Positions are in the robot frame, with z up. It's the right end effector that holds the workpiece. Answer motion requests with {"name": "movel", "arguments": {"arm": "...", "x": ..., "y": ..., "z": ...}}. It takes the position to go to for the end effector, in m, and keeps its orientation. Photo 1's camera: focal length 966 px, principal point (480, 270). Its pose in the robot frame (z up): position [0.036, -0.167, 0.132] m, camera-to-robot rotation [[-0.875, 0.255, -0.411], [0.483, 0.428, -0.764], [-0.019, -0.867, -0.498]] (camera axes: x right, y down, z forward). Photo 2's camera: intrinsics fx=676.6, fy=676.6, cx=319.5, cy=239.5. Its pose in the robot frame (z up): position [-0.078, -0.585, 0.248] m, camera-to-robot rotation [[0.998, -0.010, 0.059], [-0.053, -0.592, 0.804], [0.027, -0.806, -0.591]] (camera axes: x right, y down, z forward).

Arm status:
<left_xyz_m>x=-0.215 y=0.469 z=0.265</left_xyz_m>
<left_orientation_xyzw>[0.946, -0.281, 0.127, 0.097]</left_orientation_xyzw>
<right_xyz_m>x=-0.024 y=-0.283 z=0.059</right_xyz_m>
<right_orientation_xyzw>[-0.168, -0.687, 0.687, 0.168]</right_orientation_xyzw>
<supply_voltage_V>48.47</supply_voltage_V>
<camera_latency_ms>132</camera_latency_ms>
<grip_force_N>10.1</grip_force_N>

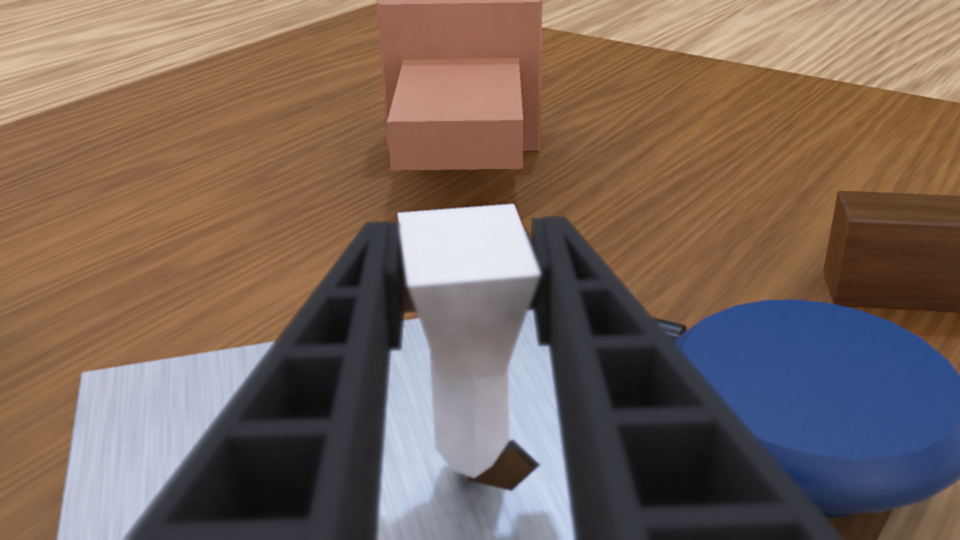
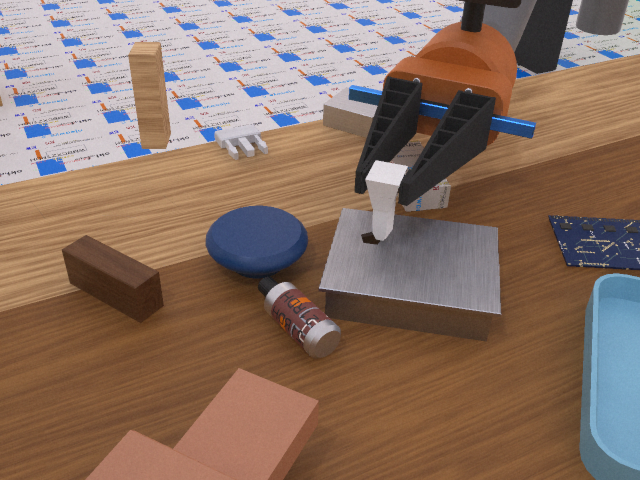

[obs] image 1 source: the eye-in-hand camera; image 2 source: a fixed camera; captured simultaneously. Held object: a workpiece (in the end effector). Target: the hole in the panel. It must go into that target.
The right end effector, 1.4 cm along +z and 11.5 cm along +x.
{"name": "movel", "arguments": {"arm": "right", "x": 0.091, "y": -0.283, "z": 0.073}}
